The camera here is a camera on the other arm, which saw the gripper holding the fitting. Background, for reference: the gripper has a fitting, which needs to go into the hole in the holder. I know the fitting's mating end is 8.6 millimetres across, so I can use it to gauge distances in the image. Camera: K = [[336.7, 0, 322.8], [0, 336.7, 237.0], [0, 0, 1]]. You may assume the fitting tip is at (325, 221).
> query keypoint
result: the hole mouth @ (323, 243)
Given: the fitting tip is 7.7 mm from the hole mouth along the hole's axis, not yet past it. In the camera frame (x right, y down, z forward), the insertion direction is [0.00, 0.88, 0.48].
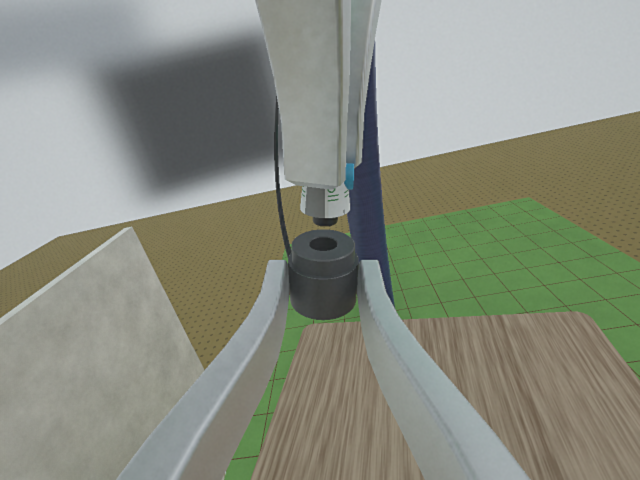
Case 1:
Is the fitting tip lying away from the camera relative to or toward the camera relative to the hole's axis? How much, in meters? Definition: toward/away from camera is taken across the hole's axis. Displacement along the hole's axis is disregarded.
0.0017 m away
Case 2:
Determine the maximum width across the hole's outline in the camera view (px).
28
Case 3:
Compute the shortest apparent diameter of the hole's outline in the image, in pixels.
14
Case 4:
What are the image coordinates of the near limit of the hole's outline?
(323, 250)
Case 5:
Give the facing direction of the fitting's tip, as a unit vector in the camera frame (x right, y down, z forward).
[0.00, 0.88, 0.48]
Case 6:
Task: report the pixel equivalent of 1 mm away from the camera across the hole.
1.4
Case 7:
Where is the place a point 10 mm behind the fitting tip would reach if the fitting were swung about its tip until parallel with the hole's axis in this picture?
(325, 194)
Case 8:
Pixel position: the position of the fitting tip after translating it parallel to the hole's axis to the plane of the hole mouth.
(325, 240)
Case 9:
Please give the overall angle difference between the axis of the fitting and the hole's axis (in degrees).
0
